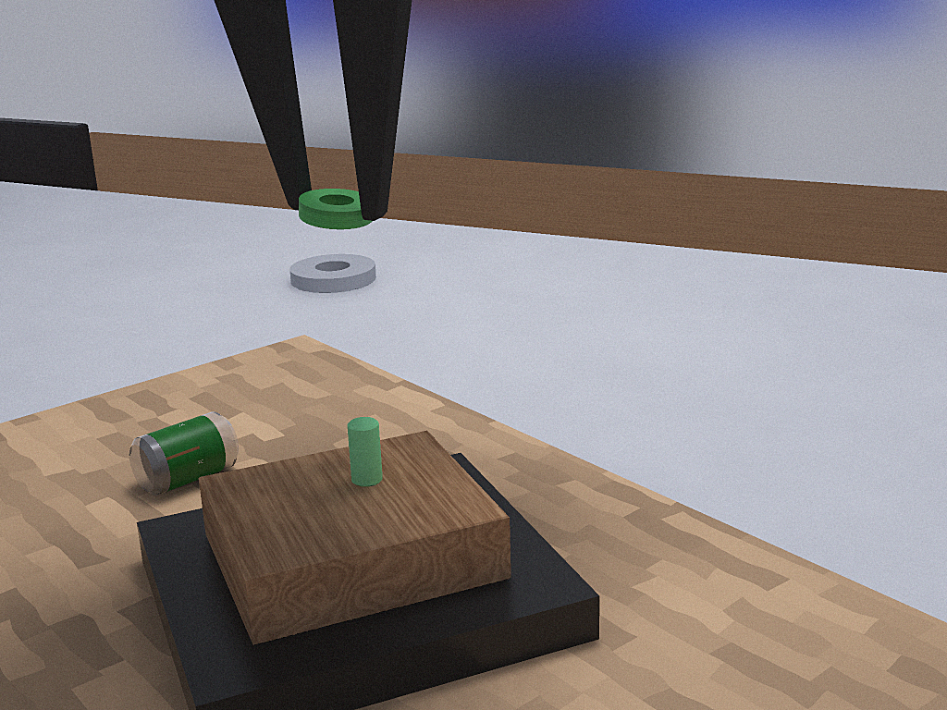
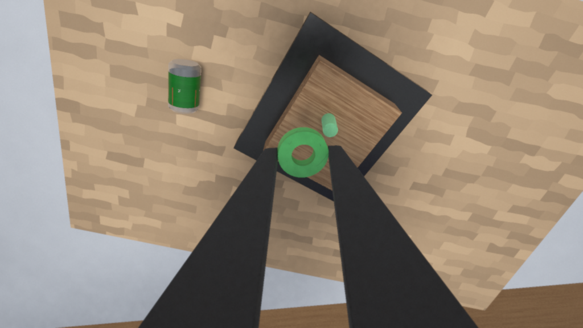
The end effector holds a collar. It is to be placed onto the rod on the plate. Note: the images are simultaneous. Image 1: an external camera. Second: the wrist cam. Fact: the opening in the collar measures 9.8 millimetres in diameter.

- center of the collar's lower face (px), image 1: x=336, y=217
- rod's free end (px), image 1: x=362, y=422
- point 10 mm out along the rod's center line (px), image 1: x=360, y=389
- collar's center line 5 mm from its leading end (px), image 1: x=336, y=200
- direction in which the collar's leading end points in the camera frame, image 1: [-0.07, 0.90, 0.42]
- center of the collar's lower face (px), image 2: x=301, y=150
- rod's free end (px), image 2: x=330, y=130
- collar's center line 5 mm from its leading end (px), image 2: x=303, y=155
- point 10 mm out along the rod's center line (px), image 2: x=331, y=137
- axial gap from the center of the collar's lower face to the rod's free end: 53.6 mm
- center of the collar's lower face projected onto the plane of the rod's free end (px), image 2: x=302, y=108
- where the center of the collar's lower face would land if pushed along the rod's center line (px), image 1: x=349, y=394
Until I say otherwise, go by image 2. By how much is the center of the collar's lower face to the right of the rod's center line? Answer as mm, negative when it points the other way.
-14.8
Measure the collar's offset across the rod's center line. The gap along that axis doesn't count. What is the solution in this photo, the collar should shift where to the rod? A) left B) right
B
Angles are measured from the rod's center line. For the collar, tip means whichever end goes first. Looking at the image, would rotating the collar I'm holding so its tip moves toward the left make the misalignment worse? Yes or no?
Yes
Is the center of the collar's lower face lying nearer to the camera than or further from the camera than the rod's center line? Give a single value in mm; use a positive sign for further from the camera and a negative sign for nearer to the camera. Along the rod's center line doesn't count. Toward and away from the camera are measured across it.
-15.3
